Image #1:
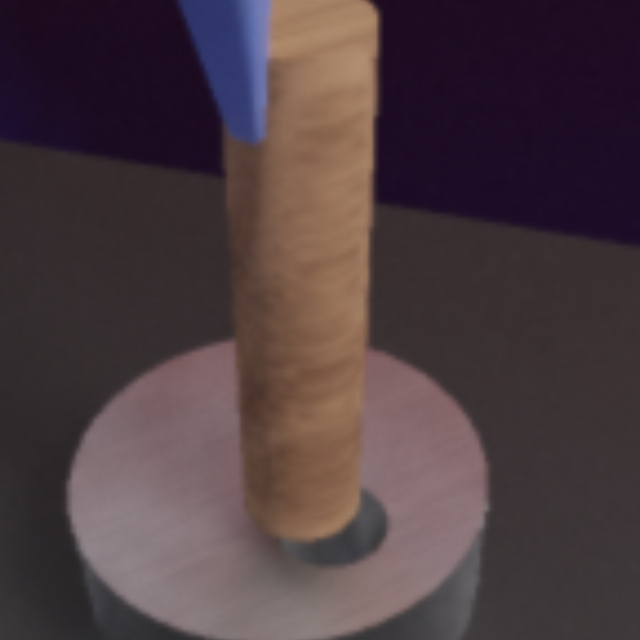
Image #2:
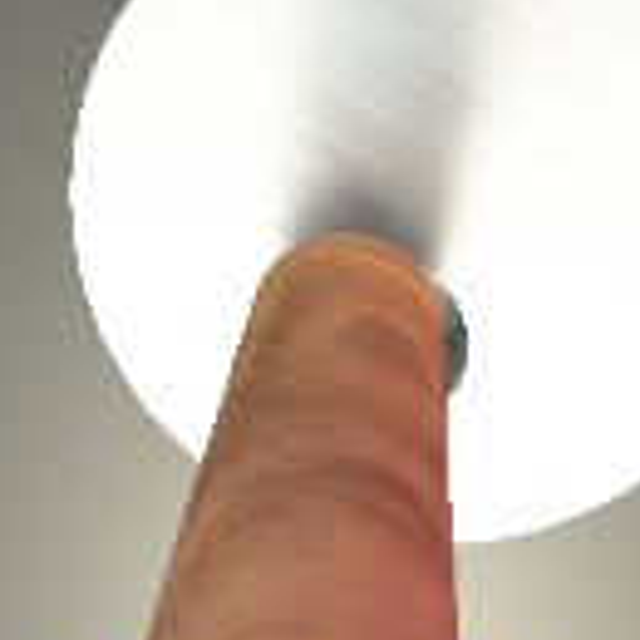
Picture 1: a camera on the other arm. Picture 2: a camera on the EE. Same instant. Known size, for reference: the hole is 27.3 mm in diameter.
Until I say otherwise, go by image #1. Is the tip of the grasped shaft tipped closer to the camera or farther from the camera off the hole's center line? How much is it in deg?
2° closer
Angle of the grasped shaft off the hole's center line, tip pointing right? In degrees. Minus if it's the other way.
-1
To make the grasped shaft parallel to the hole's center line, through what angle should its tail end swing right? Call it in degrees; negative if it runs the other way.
-1
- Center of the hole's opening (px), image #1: (331, 522)
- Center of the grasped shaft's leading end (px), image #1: (301, 497)
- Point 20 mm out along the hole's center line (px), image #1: (330, 465)
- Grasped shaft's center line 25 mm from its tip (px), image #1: (300, 418)
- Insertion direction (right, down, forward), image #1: [0.06, 0.65, 0.76]
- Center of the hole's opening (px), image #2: (375, 344)
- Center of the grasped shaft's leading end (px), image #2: (345, 326)
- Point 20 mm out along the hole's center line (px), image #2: (365, 394)
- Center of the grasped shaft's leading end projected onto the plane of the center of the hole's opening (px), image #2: (351, 305)
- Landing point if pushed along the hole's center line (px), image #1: (302, 523)
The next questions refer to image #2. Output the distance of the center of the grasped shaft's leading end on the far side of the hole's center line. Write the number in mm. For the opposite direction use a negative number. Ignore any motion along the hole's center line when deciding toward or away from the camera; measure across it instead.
-5
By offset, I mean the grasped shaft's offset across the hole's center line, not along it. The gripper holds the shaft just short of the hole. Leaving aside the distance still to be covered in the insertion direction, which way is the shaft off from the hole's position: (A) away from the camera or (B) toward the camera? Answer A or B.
B
